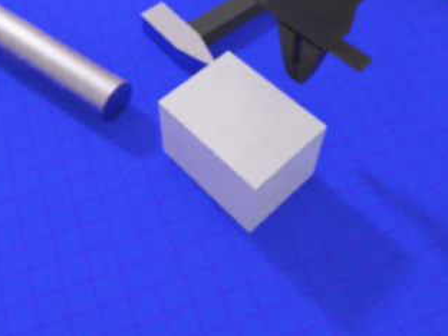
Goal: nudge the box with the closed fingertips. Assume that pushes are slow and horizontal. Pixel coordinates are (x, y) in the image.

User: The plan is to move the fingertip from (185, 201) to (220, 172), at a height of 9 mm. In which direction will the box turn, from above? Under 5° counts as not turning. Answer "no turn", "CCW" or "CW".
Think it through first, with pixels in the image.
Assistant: In the image, it goes mostly right.
The center of mass is at (238, 139). Projected to the push's height, it's at (237, 156).
The push's line passes through the center of mass.
Pushing right, through the center of mass, slides it with almost no turn.
Answer: no turn
